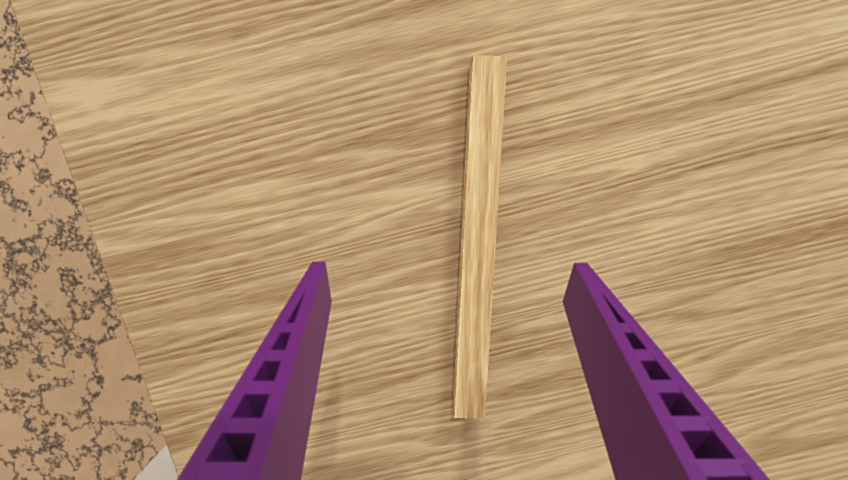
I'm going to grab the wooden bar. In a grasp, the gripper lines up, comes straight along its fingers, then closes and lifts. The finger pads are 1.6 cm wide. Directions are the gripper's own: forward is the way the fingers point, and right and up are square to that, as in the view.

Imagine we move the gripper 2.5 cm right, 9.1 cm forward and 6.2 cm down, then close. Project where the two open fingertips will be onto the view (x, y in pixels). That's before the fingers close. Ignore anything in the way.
[414, 249] and [543, 249]

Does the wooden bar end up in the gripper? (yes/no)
yes

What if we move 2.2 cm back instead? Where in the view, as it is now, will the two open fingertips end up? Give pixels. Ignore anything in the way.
[315, 342] and [591, 342]

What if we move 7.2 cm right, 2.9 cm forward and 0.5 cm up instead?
[554, 211] and [757, 212]
